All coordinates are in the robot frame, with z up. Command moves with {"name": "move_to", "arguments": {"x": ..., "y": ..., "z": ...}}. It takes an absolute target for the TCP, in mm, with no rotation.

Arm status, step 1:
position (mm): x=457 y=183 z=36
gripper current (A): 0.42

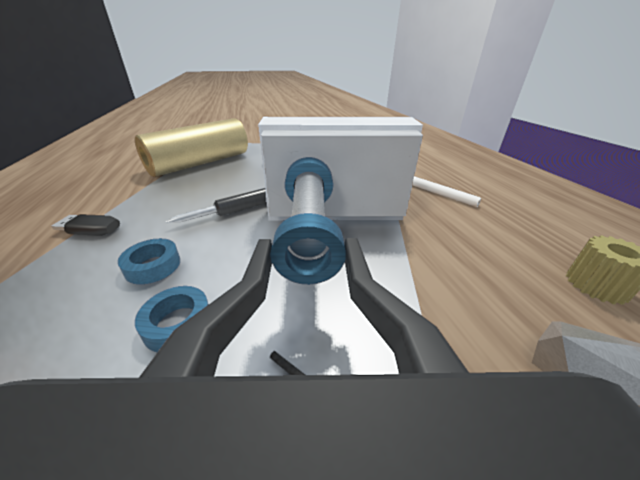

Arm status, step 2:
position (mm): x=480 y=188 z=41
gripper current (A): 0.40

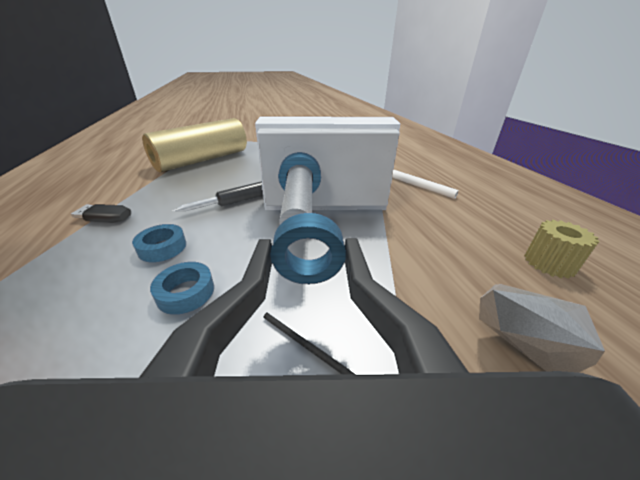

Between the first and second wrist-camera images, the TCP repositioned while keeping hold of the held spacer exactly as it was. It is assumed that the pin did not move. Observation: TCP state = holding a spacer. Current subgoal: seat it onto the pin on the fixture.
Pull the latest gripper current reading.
0.40 A

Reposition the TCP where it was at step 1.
{"name": "move_to", "arguments": {"x": 457, "y": 183, "z": 36}}
